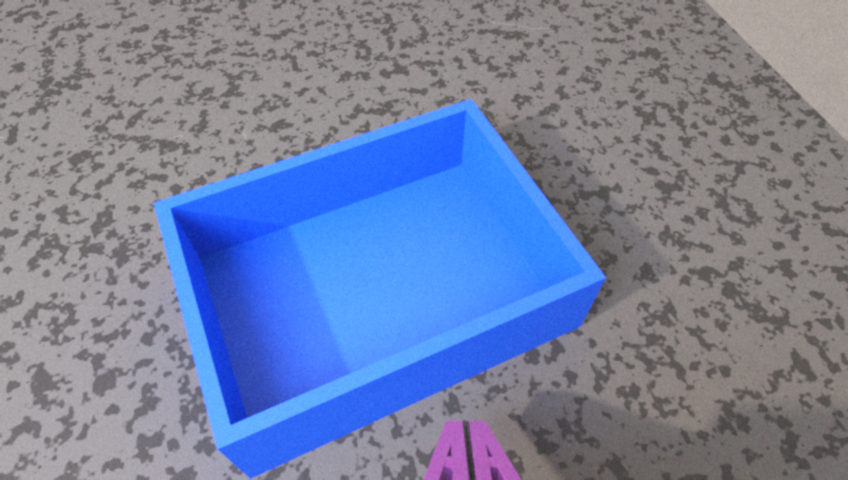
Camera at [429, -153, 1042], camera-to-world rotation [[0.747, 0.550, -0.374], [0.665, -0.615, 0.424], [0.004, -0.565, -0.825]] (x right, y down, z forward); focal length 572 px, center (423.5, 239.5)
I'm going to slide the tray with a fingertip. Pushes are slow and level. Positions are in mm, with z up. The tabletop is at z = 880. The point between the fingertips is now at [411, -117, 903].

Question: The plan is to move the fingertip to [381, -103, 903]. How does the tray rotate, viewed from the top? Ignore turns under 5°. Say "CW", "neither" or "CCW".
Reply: neither

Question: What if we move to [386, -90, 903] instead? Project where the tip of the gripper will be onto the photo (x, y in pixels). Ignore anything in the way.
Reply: [454, 298]

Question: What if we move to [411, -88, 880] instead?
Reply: [521, 383]

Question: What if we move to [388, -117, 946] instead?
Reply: [385, 291]
